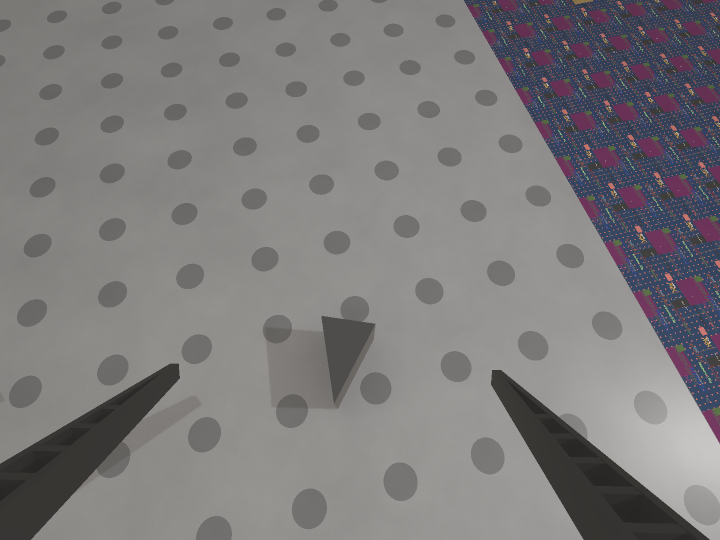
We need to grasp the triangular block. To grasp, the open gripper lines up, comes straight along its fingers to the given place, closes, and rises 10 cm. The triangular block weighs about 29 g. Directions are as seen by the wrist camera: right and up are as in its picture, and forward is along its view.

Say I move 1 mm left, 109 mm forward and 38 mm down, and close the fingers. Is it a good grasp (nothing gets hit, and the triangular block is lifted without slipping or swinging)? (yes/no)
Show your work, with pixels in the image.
Open fingertips: (257, 386) and (431, 390)
Their height above the table: 16 mm
Way in: clear.
The fingers overlap it by 23 mm from their tips.
Width at the pads: 8 mm
Once gripped, the pads press on it about 20° from head-on.
Weight: about 29 g
Center of mass: (345, 352)
The pads can hold that.
Answer: yes
